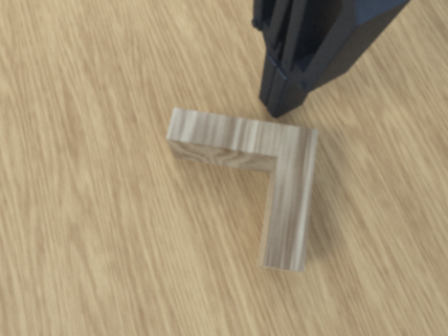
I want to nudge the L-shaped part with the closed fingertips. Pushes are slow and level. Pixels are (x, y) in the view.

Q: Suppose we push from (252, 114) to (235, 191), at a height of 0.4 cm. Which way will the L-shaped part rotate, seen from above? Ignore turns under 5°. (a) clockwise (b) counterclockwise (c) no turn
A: b
